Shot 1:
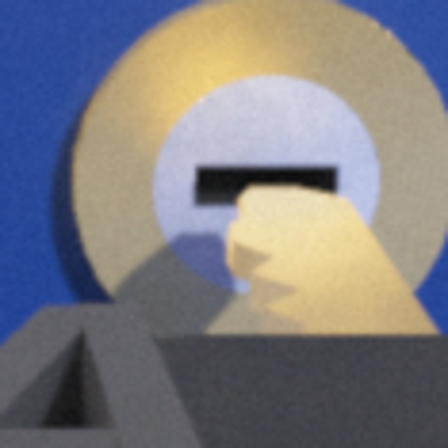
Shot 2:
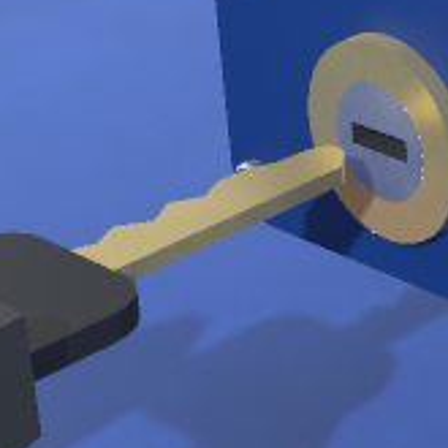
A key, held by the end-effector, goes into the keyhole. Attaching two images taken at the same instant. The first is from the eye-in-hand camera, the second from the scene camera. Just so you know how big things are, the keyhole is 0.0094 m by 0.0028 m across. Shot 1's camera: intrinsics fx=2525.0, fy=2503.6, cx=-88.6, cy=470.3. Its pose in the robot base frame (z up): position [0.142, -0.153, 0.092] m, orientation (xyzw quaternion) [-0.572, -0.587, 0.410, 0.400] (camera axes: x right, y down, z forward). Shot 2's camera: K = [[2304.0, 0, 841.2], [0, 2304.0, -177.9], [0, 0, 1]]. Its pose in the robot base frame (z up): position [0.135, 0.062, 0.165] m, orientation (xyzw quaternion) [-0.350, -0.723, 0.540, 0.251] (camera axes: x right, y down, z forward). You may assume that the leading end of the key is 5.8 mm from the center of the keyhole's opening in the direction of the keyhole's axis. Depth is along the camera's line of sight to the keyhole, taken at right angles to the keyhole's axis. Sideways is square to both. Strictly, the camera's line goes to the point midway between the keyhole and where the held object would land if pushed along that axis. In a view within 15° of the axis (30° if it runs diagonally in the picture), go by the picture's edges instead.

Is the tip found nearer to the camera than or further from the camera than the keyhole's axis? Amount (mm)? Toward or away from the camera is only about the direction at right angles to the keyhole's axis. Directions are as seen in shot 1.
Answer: nearer, 0.5 mm

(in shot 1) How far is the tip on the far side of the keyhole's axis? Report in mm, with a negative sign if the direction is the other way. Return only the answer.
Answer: -0.5

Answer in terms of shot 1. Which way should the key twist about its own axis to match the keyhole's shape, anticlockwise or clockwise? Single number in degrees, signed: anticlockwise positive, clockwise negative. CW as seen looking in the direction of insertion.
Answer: 0.0

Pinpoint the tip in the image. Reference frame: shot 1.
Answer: [269, 203]

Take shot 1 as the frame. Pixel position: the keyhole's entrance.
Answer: [266, 186]

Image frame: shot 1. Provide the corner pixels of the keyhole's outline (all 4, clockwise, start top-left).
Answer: [194, 165], [339, 165], [336, 207], [193, 207]

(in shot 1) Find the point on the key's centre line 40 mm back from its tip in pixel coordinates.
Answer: [380, 403]

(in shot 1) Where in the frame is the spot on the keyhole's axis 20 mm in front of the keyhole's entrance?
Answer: [311, 267]

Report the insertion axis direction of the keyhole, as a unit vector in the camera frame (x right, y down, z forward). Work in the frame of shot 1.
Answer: [0.00, -0.34, 0.94]

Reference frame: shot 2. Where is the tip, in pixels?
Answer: [337, 156]

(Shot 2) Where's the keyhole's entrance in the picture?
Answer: [379, 142]

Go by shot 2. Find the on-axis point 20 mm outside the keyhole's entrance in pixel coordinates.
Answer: [239, 205]

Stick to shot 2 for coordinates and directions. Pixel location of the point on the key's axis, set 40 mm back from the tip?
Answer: [28, 295]

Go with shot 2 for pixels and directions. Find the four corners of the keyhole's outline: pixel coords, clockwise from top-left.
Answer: [351, 121], [406, 140], [408, 163], [353, 143]

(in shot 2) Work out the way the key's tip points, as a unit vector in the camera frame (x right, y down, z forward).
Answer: [0.61, -0.24, 0.76]

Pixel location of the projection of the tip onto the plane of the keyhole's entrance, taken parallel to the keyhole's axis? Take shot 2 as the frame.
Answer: [376, 138]

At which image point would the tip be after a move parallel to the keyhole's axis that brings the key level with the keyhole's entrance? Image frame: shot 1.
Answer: [257, 181]
